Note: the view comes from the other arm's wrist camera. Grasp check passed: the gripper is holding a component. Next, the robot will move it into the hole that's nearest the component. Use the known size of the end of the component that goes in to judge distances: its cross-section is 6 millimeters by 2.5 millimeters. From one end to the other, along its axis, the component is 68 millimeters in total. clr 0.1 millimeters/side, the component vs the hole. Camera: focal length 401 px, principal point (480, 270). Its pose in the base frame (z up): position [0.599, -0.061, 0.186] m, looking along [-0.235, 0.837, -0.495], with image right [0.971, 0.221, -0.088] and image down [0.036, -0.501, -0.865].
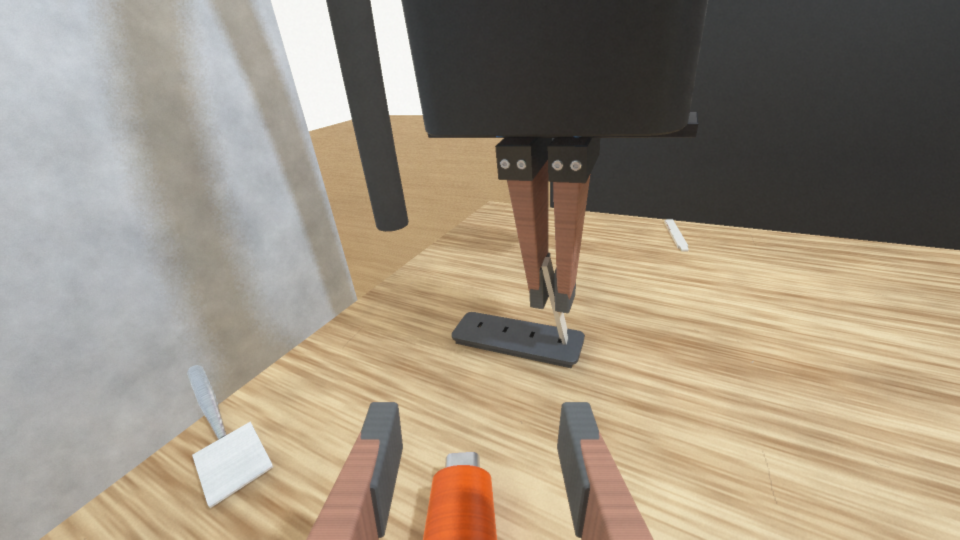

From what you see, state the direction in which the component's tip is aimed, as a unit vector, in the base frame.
[0.17, 0.16, -0.97]
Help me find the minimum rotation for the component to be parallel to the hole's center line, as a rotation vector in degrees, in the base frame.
[-10, 10, 0]
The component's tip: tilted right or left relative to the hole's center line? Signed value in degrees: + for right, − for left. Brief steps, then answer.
Tip at (565, 341)
50 mm back along its center line: (551, 285)
If it were straight, that would be at (566, 276)
The difference has a component of 14.8 px left
At about 1.71 px/mm, that's 14.8 / 1.71 = 8.7 mm
Its upper end leans asin(8.7 / 50) = 10° that way, so its tip points right
Final answer: 10
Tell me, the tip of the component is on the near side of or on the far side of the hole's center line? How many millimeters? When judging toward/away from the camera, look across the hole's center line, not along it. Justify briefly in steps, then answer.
Tip at (565, 341), hole at (560, 339)
Gap along the axis ≈ 0.9 mm
Pushed straight in, it lands at (565, 342)
Its miss has a component of 2.1 px to the near side
Scale that way ≈ 0.98 px/mm
Offset = 2.1 / 0.98 = 2.1 mm
Final answer: 2.1 mm to the near side
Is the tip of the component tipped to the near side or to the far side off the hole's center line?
far side
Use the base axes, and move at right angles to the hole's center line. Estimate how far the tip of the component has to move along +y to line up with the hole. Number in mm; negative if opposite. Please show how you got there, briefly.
Move right ≈ -3.4 mm, along [1.00, 0.03, 0.00]
Move to the far side ≈ 2.2 mm, along [-0.03, 1.00, 0.00]
y: -3.4 × 0.03 + 2.2 × 1.0 = 2.1 mm
Final answer: 2.1
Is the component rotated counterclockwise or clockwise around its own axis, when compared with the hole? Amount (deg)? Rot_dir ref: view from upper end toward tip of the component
Can't tell exactly from this view: probably between 22° clockwise and 18° counterclockwise. I'd look again from closer, or from another side.
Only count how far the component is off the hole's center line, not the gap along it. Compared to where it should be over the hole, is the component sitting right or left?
right
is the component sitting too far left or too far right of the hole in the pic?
too far right
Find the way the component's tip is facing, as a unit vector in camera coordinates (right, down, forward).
[0.28, 0.76, 0.58]
